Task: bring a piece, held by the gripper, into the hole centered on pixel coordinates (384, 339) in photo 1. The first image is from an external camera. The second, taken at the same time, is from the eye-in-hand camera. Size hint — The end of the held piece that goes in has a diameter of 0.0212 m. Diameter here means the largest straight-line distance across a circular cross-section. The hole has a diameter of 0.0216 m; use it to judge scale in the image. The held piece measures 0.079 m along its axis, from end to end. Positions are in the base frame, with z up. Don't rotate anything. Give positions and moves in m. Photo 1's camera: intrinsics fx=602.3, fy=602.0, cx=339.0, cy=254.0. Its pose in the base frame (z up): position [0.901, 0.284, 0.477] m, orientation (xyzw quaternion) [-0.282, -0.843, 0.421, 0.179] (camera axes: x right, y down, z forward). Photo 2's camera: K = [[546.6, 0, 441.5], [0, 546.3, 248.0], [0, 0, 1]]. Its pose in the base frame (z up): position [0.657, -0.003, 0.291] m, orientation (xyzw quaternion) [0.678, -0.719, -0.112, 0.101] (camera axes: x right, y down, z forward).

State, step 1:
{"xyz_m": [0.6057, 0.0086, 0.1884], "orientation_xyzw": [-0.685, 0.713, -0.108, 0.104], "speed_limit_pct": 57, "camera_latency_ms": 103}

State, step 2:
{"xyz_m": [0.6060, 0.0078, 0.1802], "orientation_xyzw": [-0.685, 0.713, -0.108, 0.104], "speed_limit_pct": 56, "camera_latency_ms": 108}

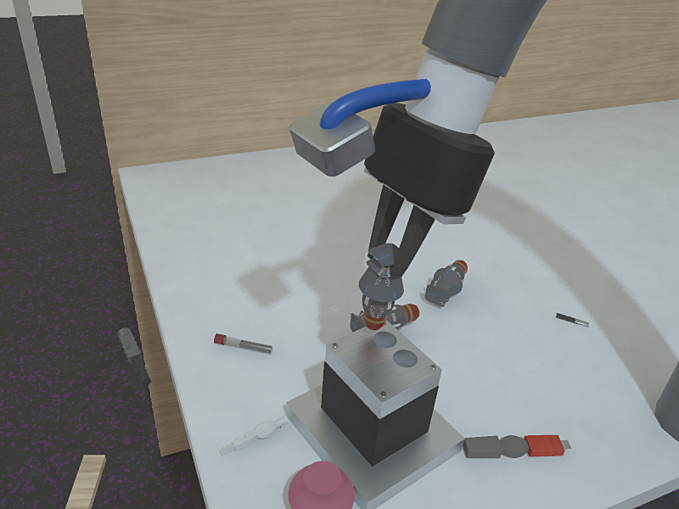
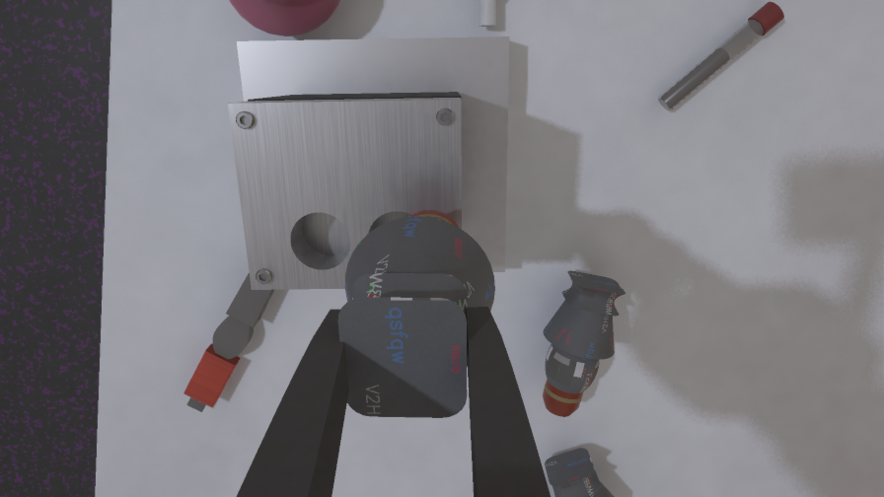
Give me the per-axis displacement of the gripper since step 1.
[0.0003, -0.0008, -0.0082]

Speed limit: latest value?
56%
